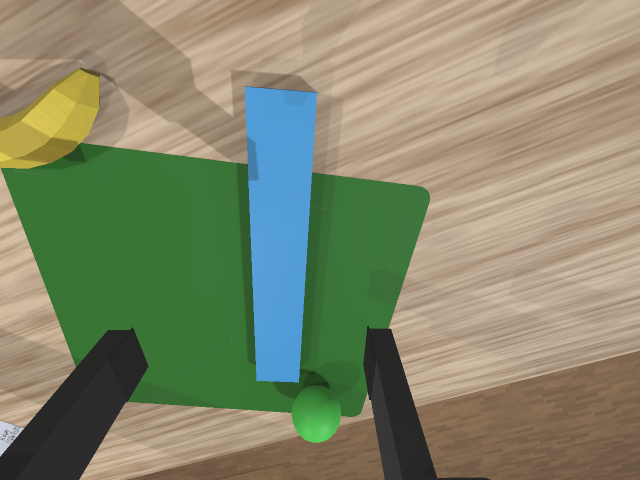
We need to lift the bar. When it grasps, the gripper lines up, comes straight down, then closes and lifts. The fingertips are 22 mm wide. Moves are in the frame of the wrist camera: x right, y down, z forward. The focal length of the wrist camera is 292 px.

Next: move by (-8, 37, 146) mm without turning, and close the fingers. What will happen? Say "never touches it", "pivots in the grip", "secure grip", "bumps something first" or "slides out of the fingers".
secure grip
